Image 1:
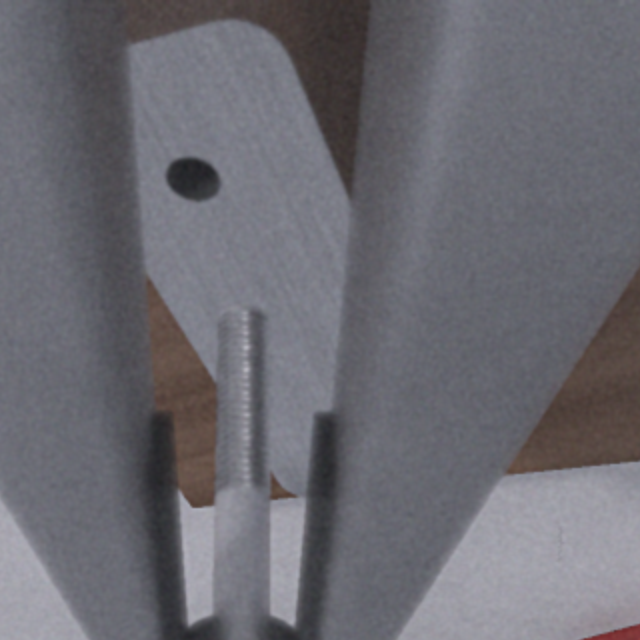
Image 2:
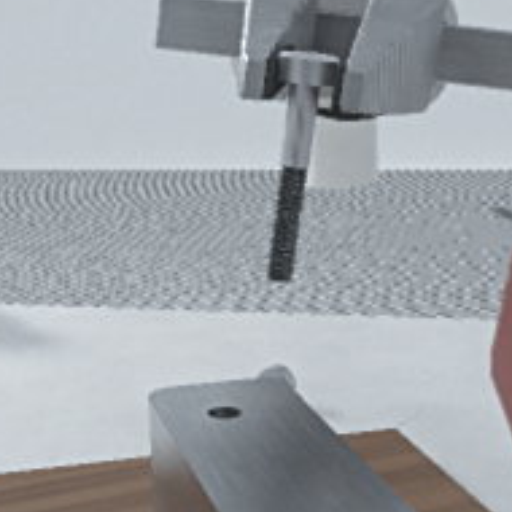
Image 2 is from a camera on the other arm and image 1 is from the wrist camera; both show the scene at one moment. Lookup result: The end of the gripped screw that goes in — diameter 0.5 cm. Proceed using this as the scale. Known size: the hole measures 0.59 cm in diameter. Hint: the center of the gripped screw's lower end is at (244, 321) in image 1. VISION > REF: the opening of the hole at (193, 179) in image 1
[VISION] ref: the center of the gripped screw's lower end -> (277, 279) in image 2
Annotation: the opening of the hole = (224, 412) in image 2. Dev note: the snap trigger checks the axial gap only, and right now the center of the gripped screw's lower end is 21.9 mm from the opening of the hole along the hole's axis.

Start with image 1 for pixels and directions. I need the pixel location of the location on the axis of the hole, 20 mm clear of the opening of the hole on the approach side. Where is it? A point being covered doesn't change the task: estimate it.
(159, 335)
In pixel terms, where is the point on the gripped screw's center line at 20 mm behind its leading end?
(242, 506)
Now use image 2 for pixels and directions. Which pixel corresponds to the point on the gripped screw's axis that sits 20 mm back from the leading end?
(294, 161)
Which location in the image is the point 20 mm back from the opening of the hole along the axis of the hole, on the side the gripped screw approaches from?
(221, 298)
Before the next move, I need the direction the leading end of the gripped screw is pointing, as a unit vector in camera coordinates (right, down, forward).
[-0.10, 0.95, 0.30]
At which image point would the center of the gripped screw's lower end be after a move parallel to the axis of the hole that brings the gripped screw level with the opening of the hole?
(279, 402)
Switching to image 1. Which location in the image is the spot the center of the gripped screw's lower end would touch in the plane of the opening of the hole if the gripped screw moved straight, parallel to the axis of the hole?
(278, 144)
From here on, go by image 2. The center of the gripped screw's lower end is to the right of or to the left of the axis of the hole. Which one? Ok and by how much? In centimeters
0.9 cm right
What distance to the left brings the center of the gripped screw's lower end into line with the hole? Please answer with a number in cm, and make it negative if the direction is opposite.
0.9
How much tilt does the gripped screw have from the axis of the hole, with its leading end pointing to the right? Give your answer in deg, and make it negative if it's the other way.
-8
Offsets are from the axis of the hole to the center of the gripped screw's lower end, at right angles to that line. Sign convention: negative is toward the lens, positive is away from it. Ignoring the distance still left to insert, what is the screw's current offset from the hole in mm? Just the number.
5
